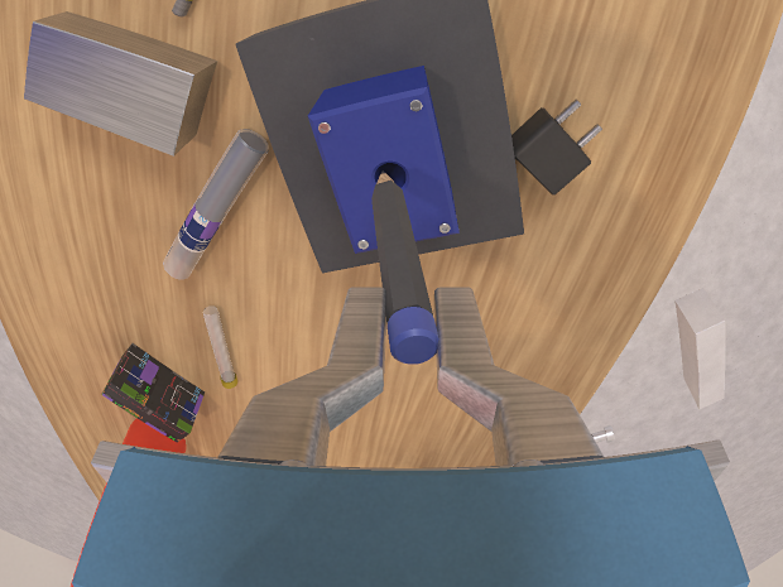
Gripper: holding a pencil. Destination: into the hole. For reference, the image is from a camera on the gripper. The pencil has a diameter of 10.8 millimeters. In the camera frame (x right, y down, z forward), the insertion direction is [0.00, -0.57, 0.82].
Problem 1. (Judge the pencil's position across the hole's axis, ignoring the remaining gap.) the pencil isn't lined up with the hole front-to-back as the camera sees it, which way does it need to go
back, away from the camera

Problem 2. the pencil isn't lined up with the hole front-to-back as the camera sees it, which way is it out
forward, toward the camera

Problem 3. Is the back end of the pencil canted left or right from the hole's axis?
Right

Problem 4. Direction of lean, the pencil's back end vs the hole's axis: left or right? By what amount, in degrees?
7 degrees right

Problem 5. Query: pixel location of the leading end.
(383, 172)

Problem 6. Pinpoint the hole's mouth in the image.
(390, 178)

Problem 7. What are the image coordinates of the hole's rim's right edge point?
(406, 180)

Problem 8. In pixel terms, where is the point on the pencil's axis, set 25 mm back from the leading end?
(388, 204)

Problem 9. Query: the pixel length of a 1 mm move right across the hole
2.6

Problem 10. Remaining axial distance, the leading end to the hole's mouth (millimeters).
8.3 mm

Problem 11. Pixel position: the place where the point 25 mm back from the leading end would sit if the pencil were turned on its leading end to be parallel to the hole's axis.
(379, 204)

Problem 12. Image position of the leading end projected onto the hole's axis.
(389, 188)

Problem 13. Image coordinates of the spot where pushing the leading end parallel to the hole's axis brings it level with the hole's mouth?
(384, 163)
